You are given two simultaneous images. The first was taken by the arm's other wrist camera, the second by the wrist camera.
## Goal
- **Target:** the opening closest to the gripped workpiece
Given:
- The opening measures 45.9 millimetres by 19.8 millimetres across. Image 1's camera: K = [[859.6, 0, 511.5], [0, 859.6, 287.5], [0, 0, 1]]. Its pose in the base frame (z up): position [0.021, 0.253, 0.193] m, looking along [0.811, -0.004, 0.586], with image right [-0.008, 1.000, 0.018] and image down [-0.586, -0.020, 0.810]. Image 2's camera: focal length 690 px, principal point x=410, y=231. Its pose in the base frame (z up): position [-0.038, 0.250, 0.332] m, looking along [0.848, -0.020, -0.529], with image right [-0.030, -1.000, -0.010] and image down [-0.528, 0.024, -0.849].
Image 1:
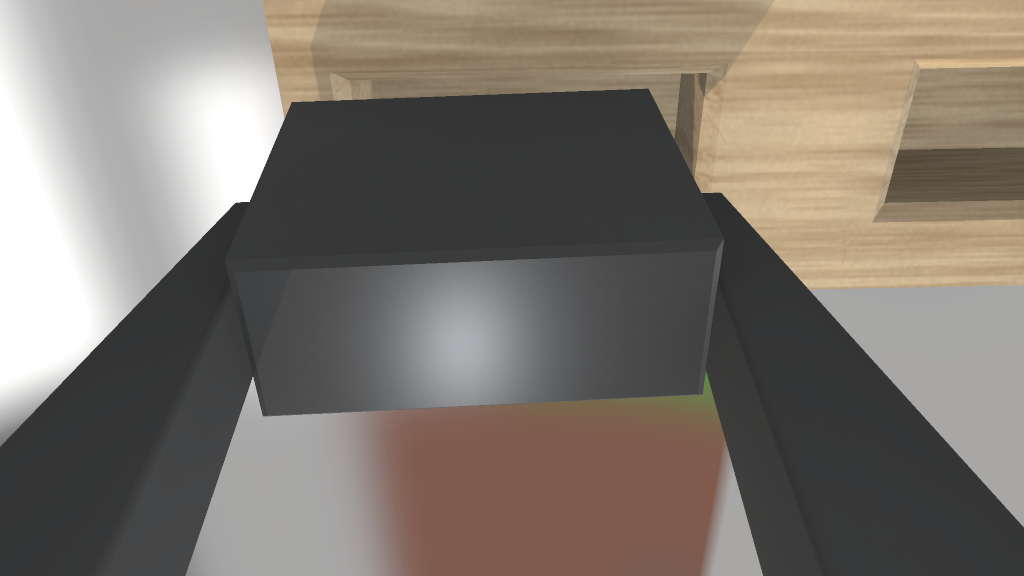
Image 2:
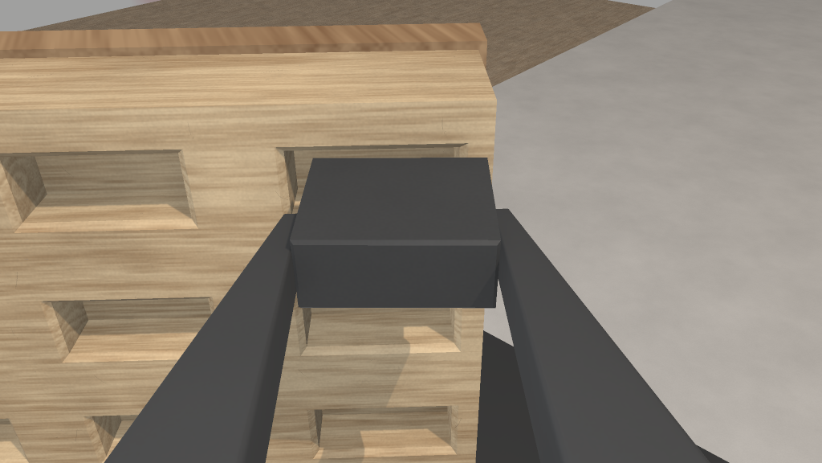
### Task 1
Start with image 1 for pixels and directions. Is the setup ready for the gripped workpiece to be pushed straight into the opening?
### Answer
No. Swing the gripped workpiece's rear end 3° left, pivoting on its leading end. Move the gripped workpiece 7 mm right. Then guide it straight in.
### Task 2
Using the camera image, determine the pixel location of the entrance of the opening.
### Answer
x=529, y=153
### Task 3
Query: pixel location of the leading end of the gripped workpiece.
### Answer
x=474, y=160
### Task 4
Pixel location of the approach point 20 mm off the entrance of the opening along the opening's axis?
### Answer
x=533, y=233
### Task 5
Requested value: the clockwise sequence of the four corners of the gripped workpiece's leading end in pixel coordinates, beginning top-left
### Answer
x=300, y=105, x=640, y=92, x=632, y=210, x=319, y=223
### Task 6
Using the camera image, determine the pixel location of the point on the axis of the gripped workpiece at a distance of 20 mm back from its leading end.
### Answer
x=477, y=237
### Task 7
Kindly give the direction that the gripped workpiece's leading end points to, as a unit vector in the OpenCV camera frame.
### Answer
[-0.05, -0.56, 0.83]
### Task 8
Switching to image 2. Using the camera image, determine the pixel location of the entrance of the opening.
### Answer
x=373, y=186
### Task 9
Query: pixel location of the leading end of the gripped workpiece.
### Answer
x=400, y=187
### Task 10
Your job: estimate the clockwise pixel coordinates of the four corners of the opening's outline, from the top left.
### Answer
x=282, y=154, x=460, y=150, x=458, y=216, x=290, y=220
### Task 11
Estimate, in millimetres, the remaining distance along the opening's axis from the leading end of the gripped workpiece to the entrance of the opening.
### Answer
1 mm
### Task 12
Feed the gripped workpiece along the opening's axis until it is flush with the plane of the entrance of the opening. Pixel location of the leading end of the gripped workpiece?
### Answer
x=400, y=185
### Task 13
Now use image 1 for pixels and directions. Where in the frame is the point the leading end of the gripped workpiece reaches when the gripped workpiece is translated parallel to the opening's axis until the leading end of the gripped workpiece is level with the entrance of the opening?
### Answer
x=474, y=155
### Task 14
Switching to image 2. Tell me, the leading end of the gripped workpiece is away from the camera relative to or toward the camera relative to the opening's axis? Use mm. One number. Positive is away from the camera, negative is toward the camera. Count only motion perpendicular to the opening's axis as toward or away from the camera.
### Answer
0
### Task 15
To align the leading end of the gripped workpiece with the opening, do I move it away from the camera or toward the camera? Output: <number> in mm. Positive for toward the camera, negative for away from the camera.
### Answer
0
